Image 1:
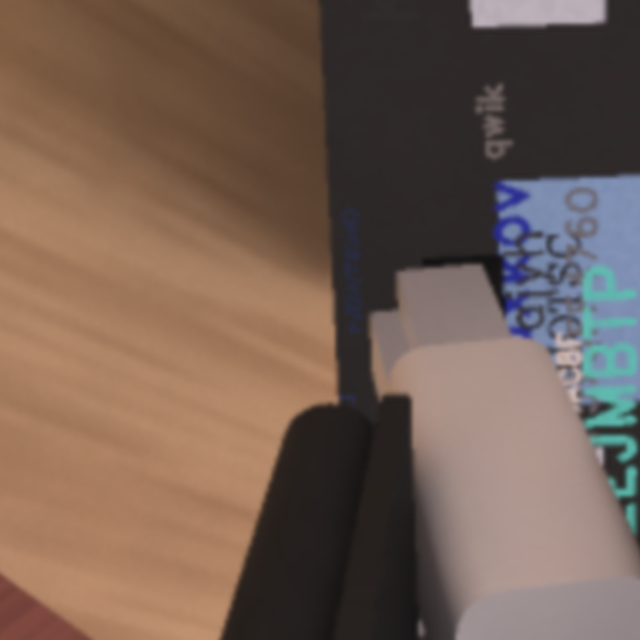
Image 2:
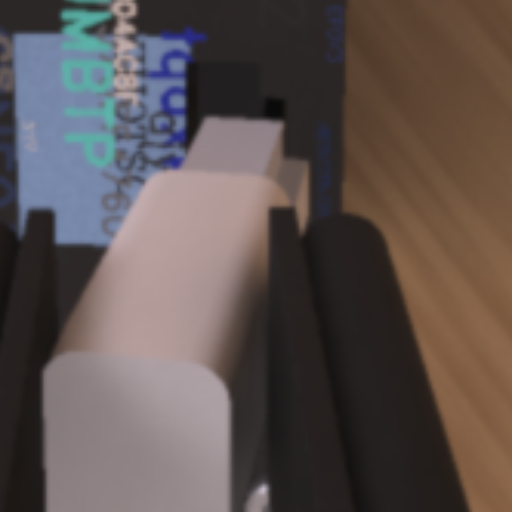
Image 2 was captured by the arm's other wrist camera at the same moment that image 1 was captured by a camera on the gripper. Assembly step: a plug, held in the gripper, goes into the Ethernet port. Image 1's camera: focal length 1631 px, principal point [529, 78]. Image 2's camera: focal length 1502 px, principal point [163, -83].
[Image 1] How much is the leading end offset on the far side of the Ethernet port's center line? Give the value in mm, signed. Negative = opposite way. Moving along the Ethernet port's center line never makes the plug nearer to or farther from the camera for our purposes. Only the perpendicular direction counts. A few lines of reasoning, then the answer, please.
Image 1: leading end at [440, 334], Ethernet port at [464, 321]
Image 2: leading end at [244, 182], Ethernet port at [222, 123]
Let g be the gap along the axis, d the offset away from image 1's camera, and s the offset to the right in image 1
s ≈ -2.1 mm
In image 1 it looks 0.7 mm out along the axis: 0.42 g + 0.91 d + 0.02 s = 0.7
In image 2 it looks 4.6 mm out along the axis: 0.36 g - 0.9 d + 0.23 s = 4.6
Solving: g = 7.5 mm, d = -2.6 mm
Final answer: -2.6
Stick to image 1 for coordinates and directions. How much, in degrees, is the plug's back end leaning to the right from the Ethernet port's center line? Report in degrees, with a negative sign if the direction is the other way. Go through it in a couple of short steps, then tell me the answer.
Leading end at [440, 334]
30 mm back along its center line: [511, 547]
If it were straight, that would be at [462, 540]
The difference has a component of 48.0 px to the right
At about 16.31 px/mm, that's 48.0 / 16.31 = 2.9 mm
Its back end leans asin(2.9 / 30) = 6° that way, so its leading end points to the left
Final answer: 6
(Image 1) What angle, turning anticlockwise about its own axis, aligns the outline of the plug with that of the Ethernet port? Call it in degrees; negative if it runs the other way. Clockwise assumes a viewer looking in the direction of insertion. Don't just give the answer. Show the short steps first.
Across its leading end, its midline runs from [384, 339] to [495, 328]
Matched to the Ethernet port, that would run from [384, 339] to [495, 328]
So it's rolled about 0°
Final answer: 0
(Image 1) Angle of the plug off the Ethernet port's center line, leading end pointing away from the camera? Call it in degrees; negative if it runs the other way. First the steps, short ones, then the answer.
If it were straight, the plug would be seen about 25° from end-on
It's seen about 27° from end-on
Its back end leans 27 - 25 = 2° further from the camera, so its leading end points nearer to the camera
Final answer: -2
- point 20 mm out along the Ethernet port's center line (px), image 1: [481, 436]
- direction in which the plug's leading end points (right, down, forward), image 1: [-0.20, -0.29, 0.94]
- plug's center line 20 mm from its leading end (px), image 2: [204, 283]
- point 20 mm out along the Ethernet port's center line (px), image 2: [207, 216]
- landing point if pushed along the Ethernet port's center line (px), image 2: [248, 149]
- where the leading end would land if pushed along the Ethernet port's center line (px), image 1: [436, 296]
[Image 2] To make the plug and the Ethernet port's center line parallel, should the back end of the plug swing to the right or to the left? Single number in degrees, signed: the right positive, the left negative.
6
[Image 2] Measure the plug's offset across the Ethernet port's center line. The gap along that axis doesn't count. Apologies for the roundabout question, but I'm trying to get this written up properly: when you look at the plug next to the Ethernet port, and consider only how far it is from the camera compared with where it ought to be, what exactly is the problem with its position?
It's too far from the camera
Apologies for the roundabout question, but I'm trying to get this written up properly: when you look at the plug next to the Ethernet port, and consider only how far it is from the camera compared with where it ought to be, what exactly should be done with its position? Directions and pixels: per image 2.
Move it closer to the camera
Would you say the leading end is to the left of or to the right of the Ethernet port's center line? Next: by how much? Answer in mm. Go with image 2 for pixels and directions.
right, 2.6 mm
